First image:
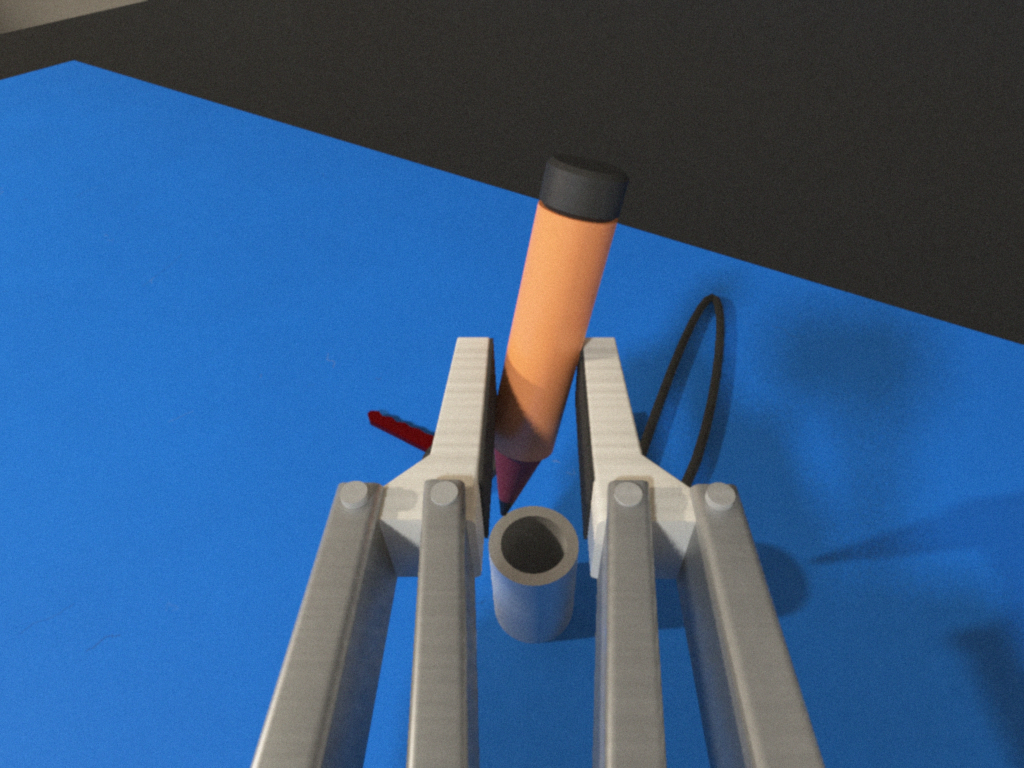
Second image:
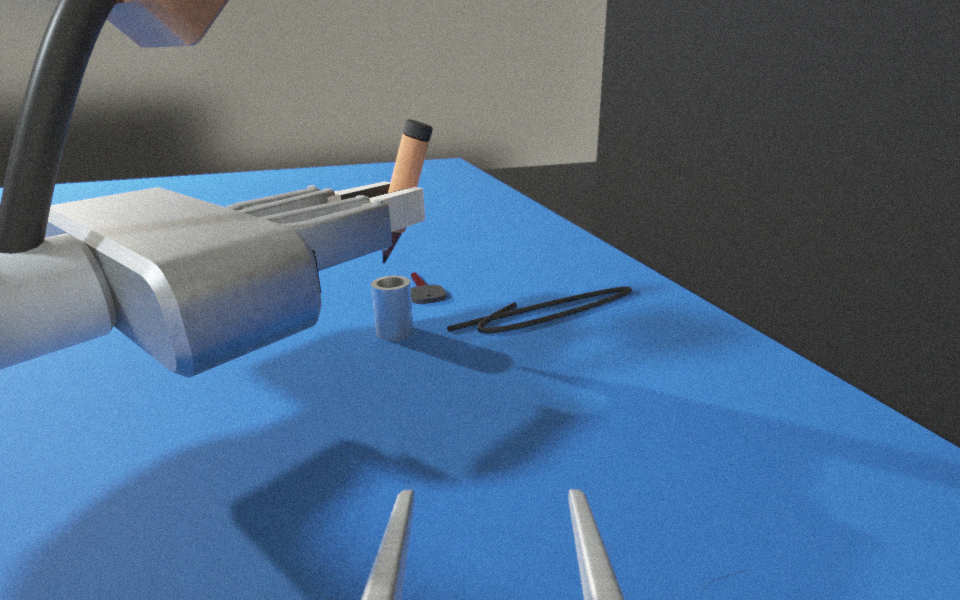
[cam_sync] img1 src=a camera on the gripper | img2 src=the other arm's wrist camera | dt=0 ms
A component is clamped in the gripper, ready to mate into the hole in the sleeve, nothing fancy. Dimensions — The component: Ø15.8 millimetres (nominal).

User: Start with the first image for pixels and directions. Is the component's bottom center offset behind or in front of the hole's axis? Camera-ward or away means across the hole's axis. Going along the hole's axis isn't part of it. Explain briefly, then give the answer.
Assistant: The first image: bottom at (503, 513), hole at (533, 543)
The second image: bottom at (383, 262), hole at (390, 282)
Let g be the gap along the axis, d the offset away from the first image's camera, and s the offset to the right in the first image
s ≈ -7.7 mm
In the first image it looks 7.4 mm out along the axis: 0.52 g + 0.85 d + 0.04 s = 7.4
In the second image it looks 12.6 mm out along the axis: 0.93 g + 0.24 d - 0.27 s = 12.6
Solving: g = 10.7 mm, d = 2.5 mm
Answer: Behind

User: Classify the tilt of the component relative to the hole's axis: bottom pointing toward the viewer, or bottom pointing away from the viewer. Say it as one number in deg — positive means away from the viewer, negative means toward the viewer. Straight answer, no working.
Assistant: -14

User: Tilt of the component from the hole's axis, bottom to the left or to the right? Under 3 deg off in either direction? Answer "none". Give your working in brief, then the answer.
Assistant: Bottom at (503, 513)
50 mm back along its center line: (545, 342)
If it were straight, that would be at (494, 371)
The difference has a component of 52.9 px to the right
At about 4.79 px/mm, that's 52.9 / 4.79 = 11.0 mm
Its back end leans asin(11.0 / 50) = 13° that way, so its bottom points to the left
Answer: Left

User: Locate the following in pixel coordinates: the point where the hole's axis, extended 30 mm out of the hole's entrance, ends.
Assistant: (533, 474)

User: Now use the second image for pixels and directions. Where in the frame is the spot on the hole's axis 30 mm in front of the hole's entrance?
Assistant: (386, 236)

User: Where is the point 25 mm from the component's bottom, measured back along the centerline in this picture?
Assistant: (393, 225)

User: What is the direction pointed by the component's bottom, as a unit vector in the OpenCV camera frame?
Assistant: [-0.30, 0.89, 0.34]

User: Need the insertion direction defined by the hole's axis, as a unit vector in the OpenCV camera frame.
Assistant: [0.02, 0.92, 0.40]

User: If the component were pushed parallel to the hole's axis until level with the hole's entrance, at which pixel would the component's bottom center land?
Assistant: (385, 278)

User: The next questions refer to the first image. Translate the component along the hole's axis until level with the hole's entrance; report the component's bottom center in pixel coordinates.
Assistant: (504, 536)
